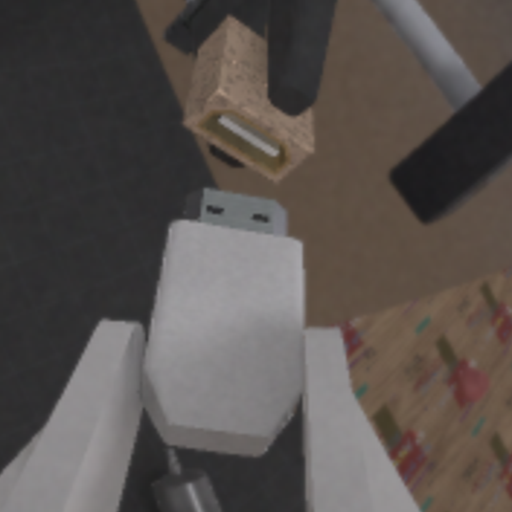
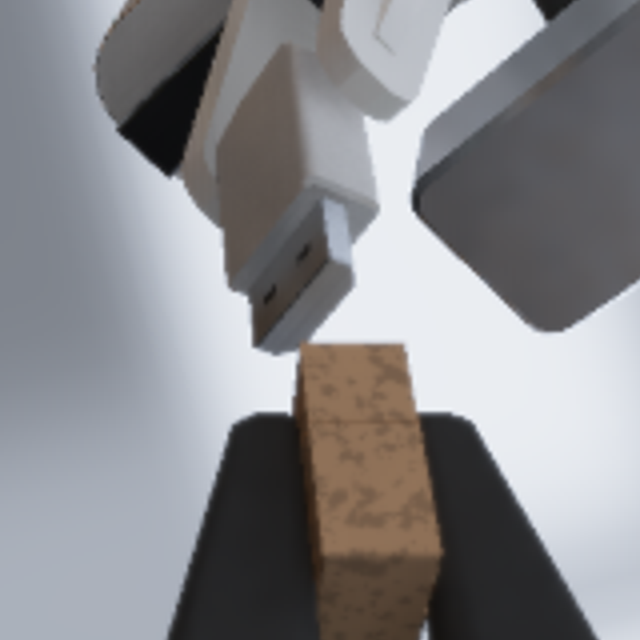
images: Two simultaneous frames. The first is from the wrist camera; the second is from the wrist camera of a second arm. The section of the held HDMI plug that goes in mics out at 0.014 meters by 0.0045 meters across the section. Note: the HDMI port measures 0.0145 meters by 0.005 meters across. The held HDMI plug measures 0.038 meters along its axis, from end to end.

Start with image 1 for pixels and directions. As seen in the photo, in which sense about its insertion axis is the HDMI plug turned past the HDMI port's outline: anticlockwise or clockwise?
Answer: anticlockwise
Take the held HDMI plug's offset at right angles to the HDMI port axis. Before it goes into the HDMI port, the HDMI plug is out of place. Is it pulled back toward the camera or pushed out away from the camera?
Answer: Pushed out
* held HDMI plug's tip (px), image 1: (236, 204)
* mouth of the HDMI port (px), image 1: (248, 140)
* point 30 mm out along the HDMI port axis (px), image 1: (238, 288)
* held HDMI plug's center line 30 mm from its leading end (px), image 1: (220, 384)
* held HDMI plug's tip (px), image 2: (310, 312)
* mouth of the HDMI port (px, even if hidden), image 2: (340, 411)
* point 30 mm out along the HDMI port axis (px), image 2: (313, 200)
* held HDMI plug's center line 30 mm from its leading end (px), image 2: (285, 124)
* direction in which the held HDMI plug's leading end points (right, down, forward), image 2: [0.01, 0.75, -0.67]
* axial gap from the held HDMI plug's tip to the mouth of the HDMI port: 1.32 cm
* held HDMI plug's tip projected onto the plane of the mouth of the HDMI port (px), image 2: (321, 411)
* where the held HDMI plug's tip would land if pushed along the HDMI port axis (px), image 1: (241, 146)
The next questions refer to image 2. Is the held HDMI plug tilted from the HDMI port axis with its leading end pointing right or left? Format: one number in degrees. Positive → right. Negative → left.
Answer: 0
